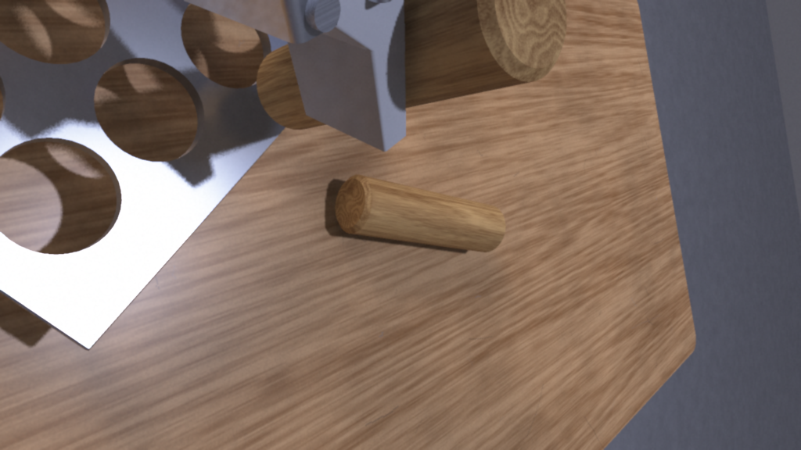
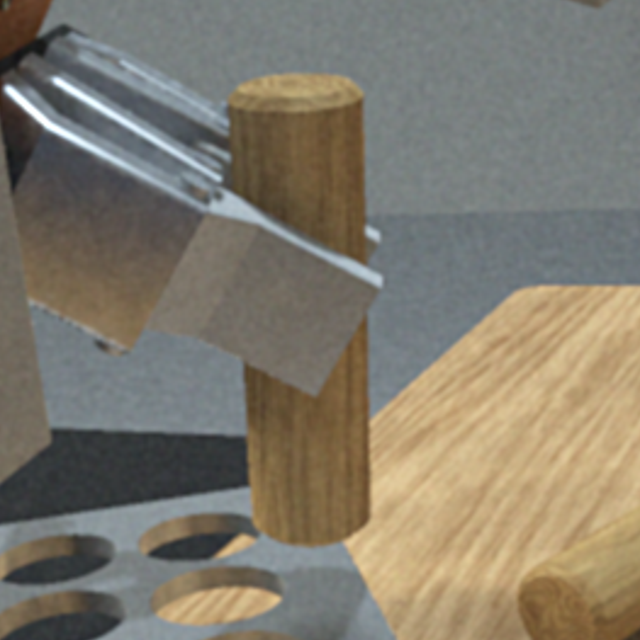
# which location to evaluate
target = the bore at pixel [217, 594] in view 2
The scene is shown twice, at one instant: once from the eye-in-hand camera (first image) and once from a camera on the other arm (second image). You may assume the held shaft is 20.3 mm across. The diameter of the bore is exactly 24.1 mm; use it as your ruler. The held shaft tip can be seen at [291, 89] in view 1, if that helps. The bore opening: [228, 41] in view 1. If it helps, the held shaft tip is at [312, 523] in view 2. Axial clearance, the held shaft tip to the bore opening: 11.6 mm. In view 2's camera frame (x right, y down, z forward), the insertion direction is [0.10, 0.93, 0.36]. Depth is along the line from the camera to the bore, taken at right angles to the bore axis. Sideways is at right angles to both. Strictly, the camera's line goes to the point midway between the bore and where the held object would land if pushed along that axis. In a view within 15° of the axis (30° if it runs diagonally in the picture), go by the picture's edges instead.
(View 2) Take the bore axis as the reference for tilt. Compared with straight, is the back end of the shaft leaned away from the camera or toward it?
Toward the camera
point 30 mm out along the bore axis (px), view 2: [196, 432]
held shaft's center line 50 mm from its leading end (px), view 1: [424, 45]
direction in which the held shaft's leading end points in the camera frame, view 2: [0.05, 0.89, 0.46]
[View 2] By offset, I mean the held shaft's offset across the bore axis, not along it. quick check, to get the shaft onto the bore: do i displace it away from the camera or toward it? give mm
away from the camera, 1 mm
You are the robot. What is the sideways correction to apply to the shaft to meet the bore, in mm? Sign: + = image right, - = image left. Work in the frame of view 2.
-18 mm
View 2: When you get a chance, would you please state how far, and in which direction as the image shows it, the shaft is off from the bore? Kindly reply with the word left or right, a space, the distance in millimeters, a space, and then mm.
right 18 mm
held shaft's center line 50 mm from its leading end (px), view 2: [300, 240]
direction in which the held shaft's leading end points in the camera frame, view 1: [-0.63, -0.03, 0.77]
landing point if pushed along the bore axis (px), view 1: [269, 101]
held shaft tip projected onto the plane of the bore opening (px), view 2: [318, 584]
